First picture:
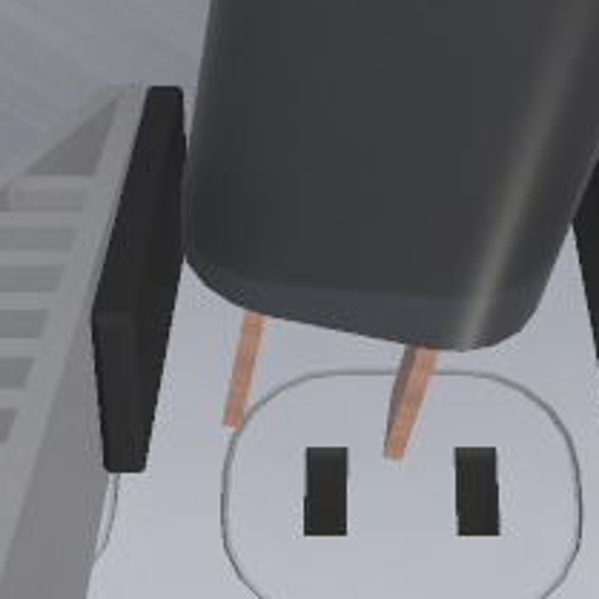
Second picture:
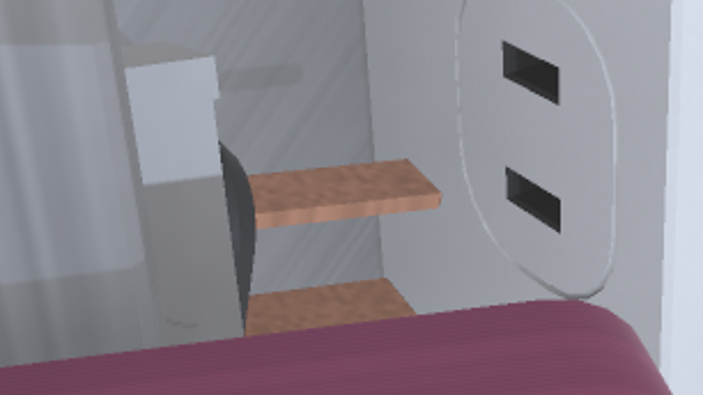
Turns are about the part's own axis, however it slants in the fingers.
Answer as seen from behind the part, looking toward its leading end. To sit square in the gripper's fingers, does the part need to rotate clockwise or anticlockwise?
anticlockwise
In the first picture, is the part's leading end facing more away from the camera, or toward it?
away
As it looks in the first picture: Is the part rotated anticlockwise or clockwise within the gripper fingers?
clockwise
